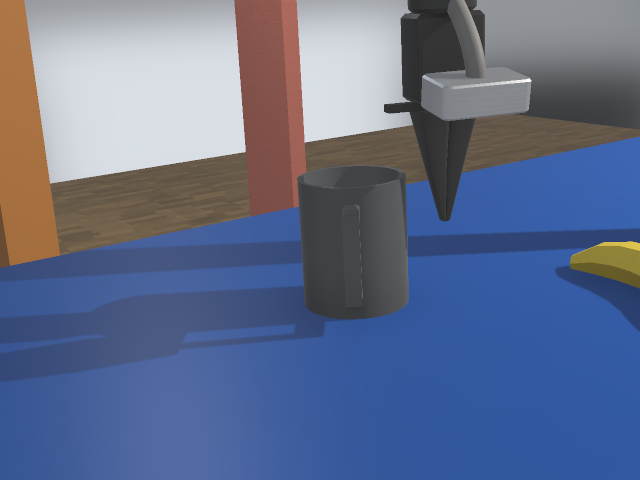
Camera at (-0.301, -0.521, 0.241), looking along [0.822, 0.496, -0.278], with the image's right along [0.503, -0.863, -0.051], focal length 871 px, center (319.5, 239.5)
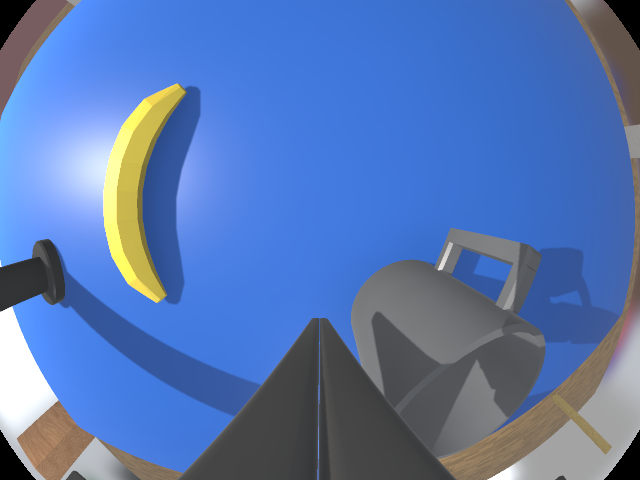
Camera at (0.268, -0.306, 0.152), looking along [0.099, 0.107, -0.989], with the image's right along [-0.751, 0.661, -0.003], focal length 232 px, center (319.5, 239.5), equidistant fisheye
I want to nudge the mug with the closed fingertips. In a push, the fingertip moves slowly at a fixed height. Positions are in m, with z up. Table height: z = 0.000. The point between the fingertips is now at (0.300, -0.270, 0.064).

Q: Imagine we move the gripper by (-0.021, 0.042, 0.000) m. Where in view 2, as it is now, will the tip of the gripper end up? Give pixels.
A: (411, 349)

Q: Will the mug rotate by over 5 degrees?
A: No.

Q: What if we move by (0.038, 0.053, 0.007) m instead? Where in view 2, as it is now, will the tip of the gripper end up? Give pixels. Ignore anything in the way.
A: (331, 426)

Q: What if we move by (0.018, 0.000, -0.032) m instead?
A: (296, 313)
